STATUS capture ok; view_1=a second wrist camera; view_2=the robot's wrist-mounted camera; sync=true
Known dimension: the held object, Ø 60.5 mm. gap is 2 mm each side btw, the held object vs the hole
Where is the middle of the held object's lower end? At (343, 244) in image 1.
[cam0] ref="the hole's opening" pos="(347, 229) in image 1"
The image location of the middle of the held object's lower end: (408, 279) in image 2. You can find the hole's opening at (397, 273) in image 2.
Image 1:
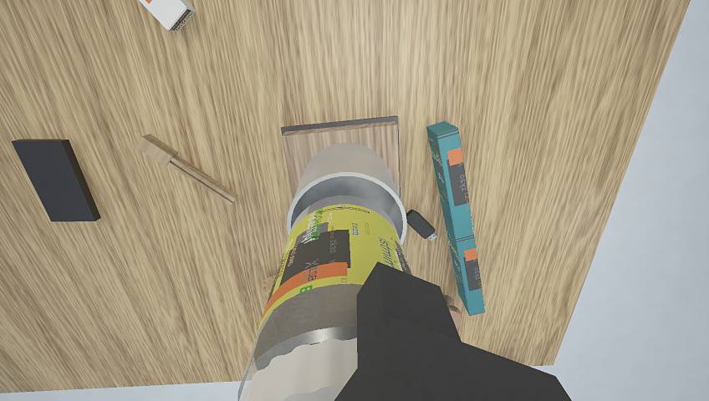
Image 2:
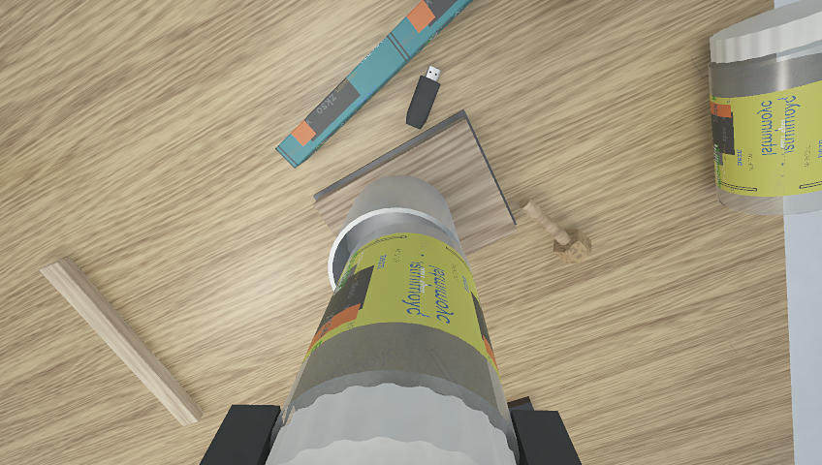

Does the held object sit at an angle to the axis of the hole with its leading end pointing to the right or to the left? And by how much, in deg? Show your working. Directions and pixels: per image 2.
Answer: Leading end at (408, 279)
50 mm back along its center line: (402, 352)
If it were straight, that would be at (407, 352)
The difference has a component of 5.1 px to the left
At about 2.87 px/mm, that's 5.1 / 2.87 = 1.8 mm
Its tail end leans asin(1.8 / 50) = 2° that way, so its leading end points to the right
Answer: Right, 2°

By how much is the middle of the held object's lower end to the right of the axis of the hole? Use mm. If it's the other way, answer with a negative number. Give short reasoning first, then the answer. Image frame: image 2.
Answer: Leading end at (408, 279), hole at (397, 273)
Gap along the axis ≈ 7.4 mm
Pushed straight in, it lands at (408, 272)
Its miss has a component of 11.4 px to the right
Scale that way ≈ 1.99 px/mm
Offset = 11.4 / 1.99 = 5.7 mm
Answer: 5.7

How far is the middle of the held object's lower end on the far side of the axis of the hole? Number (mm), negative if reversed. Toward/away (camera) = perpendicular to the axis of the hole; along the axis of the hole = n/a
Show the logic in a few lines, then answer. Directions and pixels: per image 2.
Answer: Image 2: leading end at (408, 279), hole at (397, 273)
Image 1: leading end at (343, 244), hole at (347, 229)
Let g be the gap along the axis, d the offset away from image 2's camera, and s the offset to the right in image 2
s ≈ 5.7 mm
In image 2 it looks 2.9 mm out along the axis: 0.49 g + 0.87 d - 0.03 s = 2.9
In image 1 it looks 8.4 mm out along the axis: 0.5 g - 0.37 d + 0.78 s = 8.4
Solving: g = 7.4 mm, d = -0.7 mm
Answer: -0.7
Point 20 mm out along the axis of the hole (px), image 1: (347, 248)
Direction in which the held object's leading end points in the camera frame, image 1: [-0.05, -0.41, 0.91]
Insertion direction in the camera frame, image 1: [-0.03, -0.43, 0.90]
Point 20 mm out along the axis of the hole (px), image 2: (395, 294)
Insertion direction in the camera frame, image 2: [-0.01, -0.41, 0.91]
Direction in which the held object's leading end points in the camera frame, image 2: [0.03, -0.40, 0.92]
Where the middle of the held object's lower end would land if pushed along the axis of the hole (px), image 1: (344, 237)

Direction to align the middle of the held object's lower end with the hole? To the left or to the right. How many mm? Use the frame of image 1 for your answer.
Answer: Right, 1.8 mm

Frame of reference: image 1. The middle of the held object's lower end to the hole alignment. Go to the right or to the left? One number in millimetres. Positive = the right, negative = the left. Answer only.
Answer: 1.8
